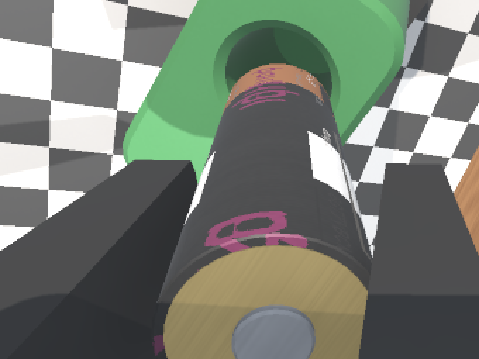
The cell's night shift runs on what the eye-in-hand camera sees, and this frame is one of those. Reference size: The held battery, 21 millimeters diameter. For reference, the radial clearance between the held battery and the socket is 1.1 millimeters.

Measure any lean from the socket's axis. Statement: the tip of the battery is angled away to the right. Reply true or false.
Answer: false

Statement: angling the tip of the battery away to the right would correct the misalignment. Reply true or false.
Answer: true

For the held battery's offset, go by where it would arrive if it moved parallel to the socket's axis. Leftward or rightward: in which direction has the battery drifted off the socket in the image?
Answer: Rightward

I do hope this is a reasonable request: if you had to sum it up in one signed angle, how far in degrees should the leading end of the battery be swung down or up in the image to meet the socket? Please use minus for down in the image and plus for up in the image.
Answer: +3.4°

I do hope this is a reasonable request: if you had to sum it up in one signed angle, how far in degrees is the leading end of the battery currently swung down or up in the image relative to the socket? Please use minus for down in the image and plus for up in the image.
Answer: -3.4°

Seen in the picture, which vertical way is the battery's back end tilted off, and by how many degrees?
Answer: Up, 3.4°

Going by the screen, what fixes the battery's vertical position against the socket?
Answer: Bring it higher

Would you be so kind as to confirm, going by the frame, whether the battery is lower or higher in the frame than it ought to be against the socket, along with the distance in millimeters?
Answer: Lower, 3.7 mm

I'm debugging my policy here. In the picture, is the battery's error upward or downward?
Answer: Downward
